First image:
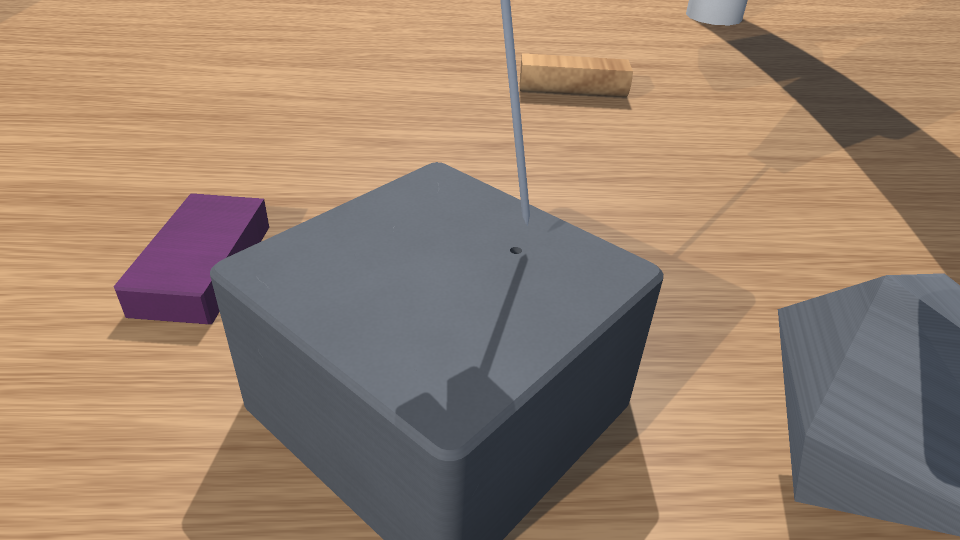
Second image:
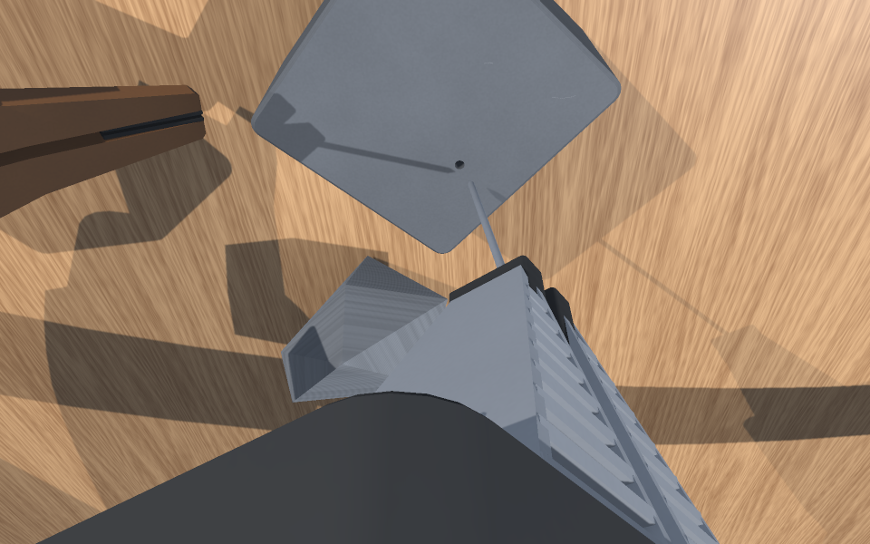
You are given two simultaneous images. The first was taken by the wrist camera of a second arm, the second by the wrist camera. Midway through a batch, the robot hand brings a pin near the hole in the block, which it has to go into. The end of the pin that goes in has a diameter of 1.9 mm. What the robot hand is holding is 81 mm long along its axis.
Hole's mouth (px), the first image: [515, 250]
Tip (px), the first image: [527, 225]
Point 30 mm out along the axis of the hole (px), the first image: [526, 137]
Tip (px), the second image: [469, 180]
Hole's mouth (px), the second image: [459, 164]
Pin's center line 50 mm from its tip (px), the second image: [499, 263]
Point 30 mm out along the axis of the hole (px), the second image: [464, 221]
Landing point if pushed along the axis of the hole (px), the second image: [468, 171]
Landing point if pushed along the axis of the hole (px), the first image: [525, 244]
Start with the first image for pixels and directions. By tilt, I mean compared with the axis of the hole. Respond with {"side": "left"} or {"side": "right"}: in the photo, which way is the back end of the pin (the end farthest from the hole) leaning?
{"side": "left"}
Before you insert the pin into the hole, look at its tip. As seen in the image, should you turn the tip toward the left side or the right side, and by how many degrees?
The left side, 10 degrees
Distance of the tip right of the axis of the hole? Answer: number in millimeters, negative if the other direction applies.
2.1
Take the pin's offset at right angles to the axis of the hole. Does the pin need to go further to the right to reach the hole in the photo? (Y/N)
N
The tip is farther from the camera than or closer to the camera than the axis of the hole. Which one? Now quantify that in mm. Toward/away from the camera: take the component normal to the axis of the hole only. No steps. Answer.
Farther, 3.1 mm
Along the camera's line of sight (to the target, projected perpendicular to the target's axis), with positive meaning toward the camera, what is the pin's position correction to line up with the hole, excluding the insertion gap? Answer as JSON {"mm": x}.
{"mm": 3.1}
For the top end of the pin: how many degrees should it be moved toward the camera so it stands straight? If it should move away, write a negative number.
+3°
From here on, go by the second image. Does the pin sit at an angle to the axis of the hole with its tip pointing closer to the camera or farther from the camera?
Farther
